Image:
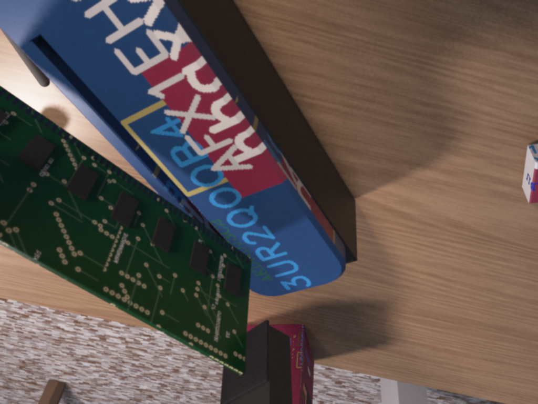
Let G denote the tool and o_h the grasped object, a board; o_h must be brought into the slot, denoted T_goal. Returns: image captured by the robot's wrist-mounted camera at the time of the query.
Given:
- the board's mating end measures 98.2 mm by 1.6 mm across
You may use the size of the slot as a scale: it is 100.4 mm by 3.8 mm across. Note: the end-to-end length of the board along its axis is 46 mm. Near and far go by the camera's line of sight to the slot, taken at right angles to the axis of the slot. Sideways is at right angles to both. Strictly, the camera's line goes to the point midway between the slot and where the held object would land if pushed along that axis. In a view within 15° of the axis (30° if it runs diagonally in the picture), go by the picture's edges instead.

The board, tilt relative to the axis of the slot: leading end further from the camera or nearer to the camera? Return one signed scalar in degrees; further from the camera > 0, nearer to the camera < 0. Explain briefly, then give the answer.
Leading end at (137, 182)
30 mm back along its center line: (111, 246)
If it were straight, that would be at (104, 253)
The difference has a component of 8.3 px nearer to the camera
At about 2.17 px/mm, that's 8.3 / 2.17 = 3.8 mm
Its tail end leans asin(3.8 / 30) = 7° that way, so its leading end points further from the camera
Final answer: +7

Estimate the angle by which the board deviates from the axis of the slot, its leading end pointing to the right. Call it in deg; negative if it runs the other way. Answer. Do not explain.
-2

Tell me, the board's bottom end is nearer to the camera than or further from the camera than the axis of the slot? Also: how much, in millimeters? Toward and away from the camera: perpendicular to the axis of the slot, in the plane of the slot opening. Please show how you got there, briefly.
Leading end at (137, 182), slot at (153, 167)
Gap along the axis ≈ 7.3 mm
Pushed straight in, it lands at (144, 167)
Its miss has a component of 3.4 px further from the camera
Scale that way ≈ 2.17 px/mm
Offset = 3.4 / 2.17 = 1.6 mm
Final answer: further, 1.6 mm

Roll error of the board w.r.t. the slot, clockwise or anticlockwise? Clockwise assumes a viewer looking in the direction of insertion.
anticlockwise

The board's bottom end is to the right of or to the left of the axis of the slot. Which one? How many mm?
left, 2.7 mm

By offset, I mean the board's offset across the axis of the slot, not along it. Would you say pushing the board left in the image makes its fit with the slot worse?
Yes

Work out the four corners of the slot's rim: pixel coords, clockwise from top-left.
(32, 43), (41, 37), (239, 255), (230, 258)

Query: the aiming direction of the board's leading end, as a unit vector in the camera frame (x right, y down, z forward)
[0.02, -0.62, 0.79]

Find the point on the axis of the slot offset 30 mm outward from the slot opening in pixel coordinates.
(124, 234)

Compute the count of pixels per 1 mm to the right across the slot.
3.1
